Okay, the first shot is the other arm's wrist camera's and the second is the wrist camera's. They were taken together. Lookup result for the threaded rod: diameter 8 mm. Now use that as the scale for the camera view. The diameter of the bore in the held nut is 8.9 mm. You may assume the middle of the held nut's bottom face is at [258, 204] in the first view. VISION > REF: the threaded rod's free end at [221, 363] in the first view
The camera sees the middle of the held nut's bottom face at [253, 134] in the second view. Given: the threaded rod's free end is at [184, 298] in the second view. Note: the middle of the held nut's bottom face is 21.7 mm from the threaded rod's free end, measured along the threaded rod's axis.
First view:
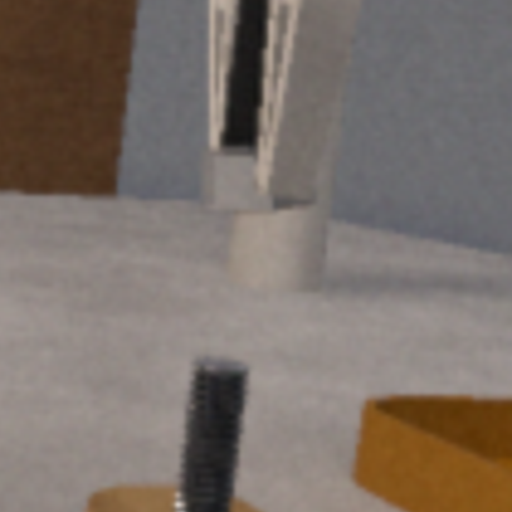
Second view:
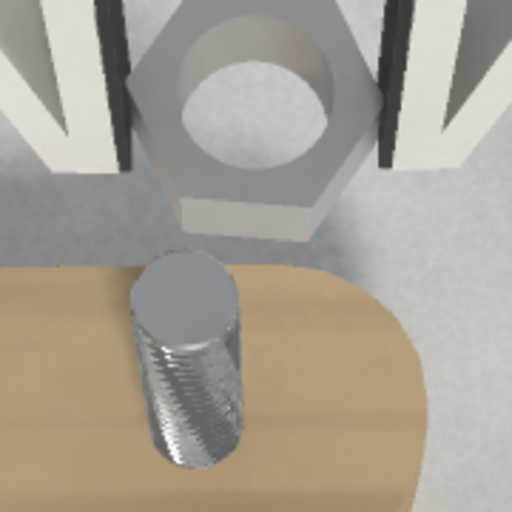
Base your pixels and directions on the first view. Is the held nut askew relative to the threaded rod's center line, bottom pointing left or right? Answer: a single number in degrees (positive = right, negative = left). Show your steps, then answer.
Bottom at [258, 204]
10 mm back along its center line: [257, 125]
If it were straight, that would be at [268, 125]
The difference has a component of 11.5 px left
At about 7.96 px/mm, that's 11.5 / 7.96 = 1.4 mm
Its upper end leans asin(1.4 / 10) = 8° that way, so its bottom points right
=> +8
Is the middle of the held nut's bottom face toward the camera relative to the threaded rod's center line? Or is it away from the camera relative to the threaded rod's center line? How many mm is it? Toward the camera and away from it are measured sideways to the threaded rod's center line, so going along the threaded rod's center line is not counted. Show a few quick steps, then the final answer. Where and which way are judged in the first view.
The first view: bottom at [258, 204], threaded rod at [221, 363]
The second view: bottom at [253, 134], threaded rod at [184, 298]
Let g be the gap along the axis, d the offset away from the first view's camera, and s the offset to the right in the first view
s ≈ 2.3 mm
In the first view it looks 20.5 mm out along the axis: 0.98 g + 0.19 d = 20.5
In the second view it looks 5.0 mm across the axis (right is positive): -0.92 d + 0.4 s = 5.0
Solving: g = 21.8 mm, d = -4.4 mm
=> toward, 4.4 mm
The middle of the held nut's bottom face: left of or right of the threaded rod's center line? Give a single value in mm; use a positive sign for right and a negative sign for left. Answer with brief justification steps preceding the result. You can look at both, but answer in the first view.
Bottom at [258, 204], threaded rod at [221, 363]
Gap along the axis ≈ 21.7 mm
Pushed straight on, it lands at [237, 371]
Its miss has a component of 17.6 px right
Scale that way ≈ 7.69 px/mm
Offset = 17.6 / 7.69 = 2.3 mm
=> +2.3
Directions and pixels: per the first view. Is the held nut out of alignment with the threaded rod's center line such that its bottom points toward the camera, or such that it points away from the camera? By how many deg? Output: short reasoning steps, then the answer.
If it were straight, the held nut would be seen about 86° from end-on
It's seen about 82° from end-on
Its upper end leans 86 - 82 = 4° toward the camera, so its bottom points away from the camera
=> away, 4°
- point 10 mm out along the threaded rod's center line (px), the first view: [230, 288]
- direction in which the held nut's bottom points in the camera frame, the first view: [0.03, 0.98, 0.20]
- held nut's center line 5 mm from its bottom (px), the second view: [255, 103]
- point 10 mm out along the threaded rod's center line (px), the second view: [178, 234]
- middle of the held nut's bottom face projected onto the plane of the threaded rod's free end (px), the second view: [255, 288]
